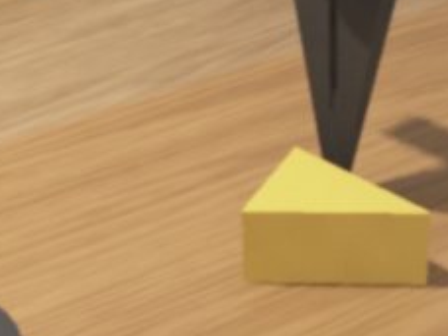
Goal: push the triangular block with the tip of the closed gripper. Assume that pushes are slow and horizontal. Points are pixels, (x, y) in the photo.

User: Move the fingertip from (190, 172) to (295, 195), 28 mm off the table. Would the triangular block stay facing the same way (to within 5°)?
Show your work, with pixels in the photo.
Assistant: In the photo, it goes mostly right.
The center of mass is at (321, 224). Projected to the push's height, it's at (321, 200).
The push's line passes through the center of mass.
Pushing right, through the center of mass, slides it with almost no turn.
Answer: Yes.
